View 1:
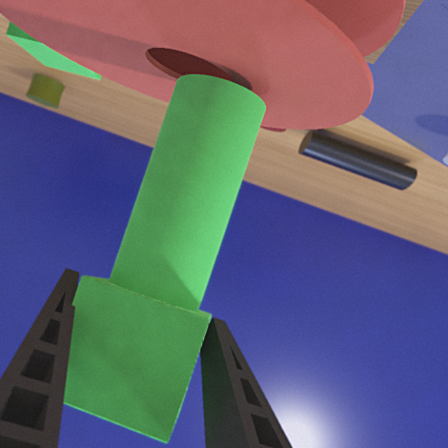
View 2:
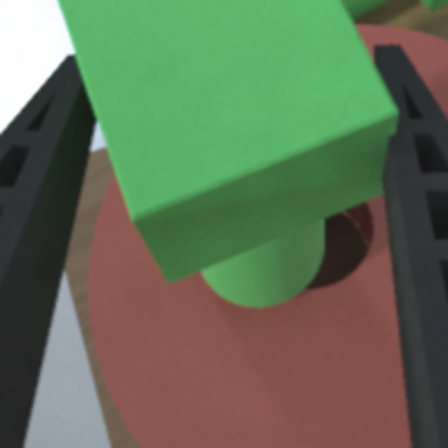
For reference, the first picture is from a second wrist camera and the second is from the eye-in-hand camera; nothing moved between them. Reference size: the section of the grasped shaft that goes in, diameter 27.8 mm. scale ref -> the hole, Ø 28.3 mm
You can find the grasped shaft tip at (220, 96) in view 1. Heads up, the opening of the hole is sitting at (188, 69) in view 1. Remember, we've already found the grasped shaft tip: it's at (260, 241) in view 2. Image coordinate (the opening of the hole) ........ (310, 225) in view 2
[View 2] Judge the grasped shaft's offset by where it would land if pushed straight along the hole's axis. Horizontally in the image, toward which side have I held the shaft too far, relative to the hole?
The left.
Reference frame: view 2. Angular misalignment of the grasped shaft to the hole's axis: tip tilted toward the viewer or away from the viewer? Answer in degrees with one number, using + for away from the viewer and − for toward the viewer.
+4.0
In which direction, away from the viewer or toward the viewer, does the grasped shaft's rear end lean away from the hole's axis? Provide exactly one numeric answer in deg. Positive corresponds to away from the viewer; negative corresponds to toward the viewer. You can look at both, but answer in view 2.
-4.0
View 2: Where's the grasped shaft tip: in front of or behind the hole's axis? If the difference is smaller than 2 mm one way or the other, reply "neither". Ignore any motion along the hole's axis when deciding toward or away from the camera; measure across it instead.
in front
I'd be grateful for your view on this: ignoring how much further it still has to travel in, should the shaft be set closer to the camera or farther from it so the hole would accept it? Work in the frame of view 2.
farther
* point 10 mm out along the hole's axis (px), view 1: (177, 101)
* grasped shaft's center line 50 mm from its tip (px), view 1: (166, 255)
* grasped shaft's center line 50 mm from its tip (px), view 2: (243, 163)
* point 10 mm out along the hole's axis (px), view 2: (309, 209)
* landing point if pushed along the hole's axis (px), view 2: (261, 249)
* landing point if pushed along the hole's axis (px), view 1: (226, 80)
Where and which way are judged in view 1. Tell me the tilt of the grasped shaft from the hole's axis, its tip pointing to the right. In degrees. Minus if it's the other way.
-1.2
